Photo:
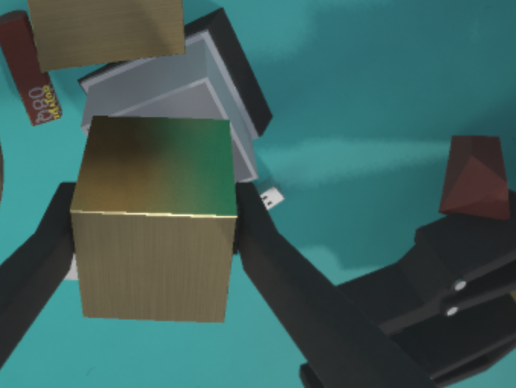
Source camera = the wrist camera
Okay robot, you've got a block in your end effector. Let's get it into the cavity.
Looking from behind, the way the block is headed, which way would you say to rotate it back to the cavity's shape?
Counterclockwise.
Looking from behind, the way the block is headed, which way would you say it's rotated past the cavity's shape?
Clockwise.
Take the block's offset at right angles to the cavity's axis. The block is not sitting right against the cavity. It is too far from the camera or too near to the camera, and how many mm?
Too near to the camera, by 1.6 mm.
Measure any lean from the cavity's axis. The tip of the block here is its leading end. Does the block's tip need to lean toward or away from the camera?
It needs to lean toward the camera.
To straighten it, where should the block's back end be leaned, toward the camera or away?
It should be leaned away from the camera.
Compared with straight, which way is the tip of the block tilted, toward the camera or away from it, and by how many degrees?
Away from the camera, 3°
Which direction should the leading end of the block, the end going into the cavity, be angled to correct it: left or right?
left
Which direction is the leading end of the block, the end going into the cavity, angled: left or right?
right
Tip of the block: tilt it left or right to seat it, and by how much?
Left by 2°
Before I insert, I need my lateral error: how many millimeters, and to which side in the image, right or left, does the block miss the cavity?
3.4 mm, left
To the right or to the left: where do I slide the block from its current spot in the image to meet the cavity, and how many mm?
To the right, 3.4 mm
